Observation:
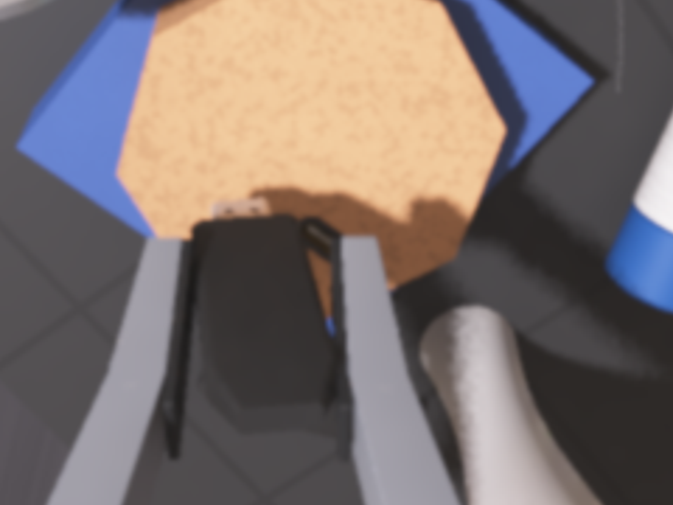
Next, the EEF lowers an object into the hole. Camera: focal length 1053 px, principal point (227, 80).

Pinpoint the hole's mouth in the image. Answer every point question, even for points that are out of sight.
(325, 241)
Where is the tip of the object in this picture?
(239, 206)
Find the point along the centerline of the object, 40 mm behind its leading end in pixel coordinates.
(274, 392)
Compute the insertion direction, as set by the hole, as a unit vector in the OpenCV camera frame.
[-0.01, -0.34, 0.94]
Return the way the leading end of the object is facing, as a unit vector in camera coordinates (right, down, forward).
[-0.08, -0.39, 0.92]
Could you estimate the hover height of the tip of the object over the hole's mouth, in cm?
1.04 cm
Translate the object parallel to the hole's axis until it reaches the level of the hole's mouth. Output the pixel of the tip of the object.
(238, 175)
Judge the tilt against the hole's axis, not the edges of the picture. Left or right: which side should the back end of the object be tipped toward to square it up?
Left
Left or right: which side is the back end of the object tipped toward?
Right
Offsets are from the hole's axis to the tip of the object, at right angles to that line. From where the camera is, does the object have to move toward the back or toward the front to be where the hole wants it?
back
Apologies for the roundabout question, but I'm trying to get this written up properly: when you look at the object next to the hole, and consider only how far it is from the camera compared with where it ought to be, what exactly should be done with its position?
Move it farther from the camera
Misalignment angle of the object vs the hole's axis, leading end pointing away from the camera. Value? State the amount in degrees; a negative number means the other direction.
-4
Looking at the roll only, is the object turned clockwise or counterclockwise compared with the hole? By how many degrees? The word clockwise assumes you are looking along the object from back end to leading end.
counterclockwise, 40°
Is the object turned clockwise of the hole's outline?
No.
